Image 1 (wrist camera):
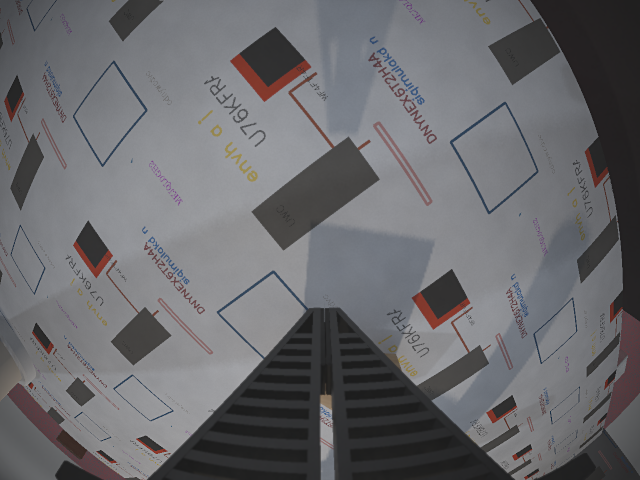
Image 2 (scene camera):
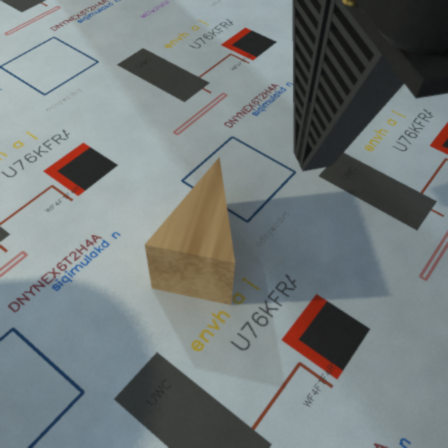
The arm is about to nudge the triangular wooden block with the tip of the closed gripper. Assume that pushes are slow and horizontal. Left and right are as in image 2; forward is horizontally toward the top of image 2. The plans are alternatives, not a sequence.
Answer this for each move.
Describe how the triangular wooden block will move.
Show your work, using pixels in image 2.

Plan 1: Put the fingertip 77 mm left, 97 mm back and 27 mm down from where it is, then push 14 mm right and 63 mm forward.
Center of mass: (200, 242)
Path: (130, 382) to (174, 248)
Looking along the push, its line passes 12 mm left of the center of mass.
Pushing on the left turns it clockwise.
Answer: It slides, and turns clockwise by about 55° (seen from above).

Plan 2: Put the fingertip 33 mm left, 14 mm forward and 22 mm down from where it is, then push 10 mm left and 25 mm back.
Center of mass: (200, 242)
Path: (238, 168) to (219, 205)
Looking along the push, its line passes 1 mm right of the center of mass.
The fingertip meets that side 63° from head-on, so it slides along it, and the force ends up right of the center of mass.
That turns it counterclockwise.
Answer: It slides, and turns counterclockwise by about 15° (seen from above).

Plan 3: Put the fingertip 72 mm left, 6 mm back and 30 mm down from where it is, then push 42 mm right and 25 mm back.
Center of mass: (200, 242)
Path: (160, 206) to (245, 249)
Looking along the push, its line passes 14 mm left of the center of mass.
Pushing on the left turns it clockwise.
Answer: It slides, and turns clockwise by about 60° (seen from above).

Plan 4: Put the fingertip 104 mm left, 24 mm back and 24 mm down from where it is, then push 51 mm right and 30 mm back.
Center of mass: (200, 242)
Path: (89, 226) to (194, 283)
Looking along the push, its line passes 18 mm right of the center of mass.
Pushing on the right turns it counterclockwise.
Answer: It slides, and turns counterclockwise by about 50° (seen from above).

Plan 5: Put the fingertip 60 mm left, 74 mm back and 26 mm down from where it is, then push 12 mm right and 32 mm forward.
Center of mass: (200, 242)
Path: (177, 328) to (208, 262)
Looking along the push, its line passes 6 mm right of the center of mass.
Pushing on the right turns it counterclockwise.
Answer: It slides, and turns counterclockwise by about 20° (seen from above).
